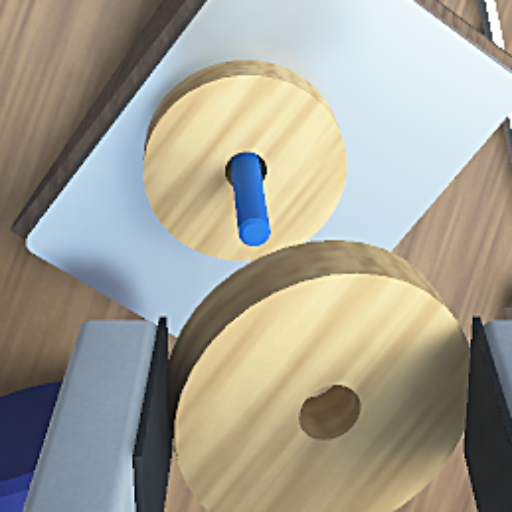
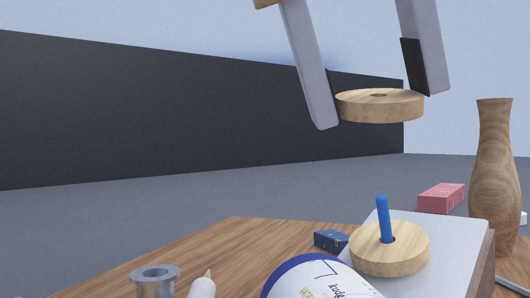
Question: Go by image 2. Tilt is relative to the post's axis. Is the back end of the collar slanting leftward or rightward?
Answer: It slants rightward.
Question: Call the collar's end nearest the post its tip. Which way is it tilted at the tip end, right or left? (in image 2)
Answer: left
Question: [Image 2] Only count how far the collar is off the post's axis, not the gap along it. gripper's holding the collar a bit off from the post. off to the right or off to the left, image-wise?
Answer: to the right
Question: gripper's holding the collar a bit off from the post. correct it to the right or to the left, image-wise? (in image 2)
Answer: to the left
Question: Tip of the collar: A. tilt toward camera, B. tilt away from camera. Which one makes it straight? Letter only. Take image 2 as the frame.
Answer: B
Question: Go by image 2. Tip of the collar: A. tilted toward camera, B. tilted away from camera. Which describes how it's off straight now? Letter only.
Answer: A
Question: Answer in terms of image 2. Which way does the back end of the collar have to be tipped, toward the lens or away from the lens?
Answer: Toward the lens
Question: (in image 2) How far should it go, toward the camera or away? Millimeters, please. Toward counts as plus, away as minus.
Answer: +4 mm
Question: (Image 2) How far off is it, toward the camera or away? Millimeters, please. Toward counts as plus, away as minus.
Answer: -4 mm
